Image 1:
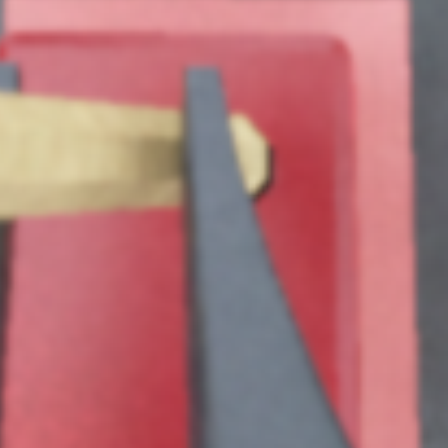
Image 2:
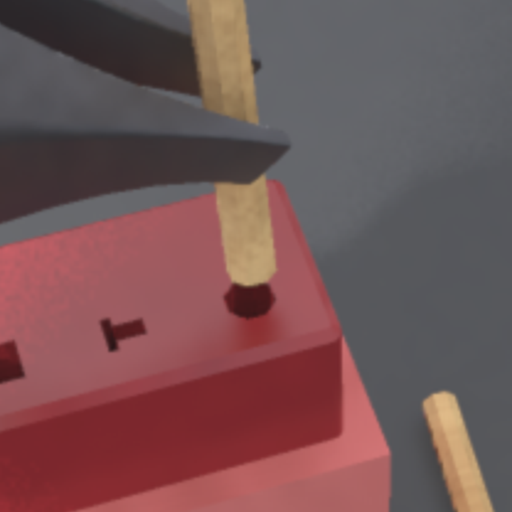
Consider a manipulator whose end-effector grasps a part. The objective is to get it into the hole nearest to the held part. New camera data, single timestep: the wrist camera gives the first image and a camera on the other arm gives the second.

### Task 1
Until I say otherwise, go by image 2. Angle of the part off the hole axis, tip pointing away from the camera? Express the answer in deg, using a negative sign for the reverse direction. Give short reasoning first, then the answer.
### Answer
If it were straight, the part would be seen about 39° from end-on
It's seen about 51° from end-on
Its rear end leans 51 - 39 = 12° farther from the camera, so its tip points closer to the camera
Answer: -12
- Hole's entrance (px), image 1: (233, 165)
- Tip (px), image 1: (227, 158)
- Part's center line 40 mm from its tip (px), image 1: (61, 155)
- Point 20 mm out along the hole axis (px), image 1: (214, 170)
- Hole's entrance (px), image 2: (249, 298)
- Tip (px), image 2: (251, 270)
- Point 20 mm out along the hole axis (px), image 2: (242, 224)
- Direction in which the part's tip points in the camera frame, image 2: [0.04, 0.67, 0.74]
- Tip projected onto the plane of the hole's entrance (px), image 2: (254, 297)
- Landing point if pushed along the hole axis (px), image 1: (234, 157)
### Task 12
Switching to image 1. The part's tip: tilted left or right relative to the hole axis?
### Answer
Right
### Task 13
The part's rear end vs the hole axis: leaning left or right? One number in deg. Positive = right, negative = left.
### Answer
-13
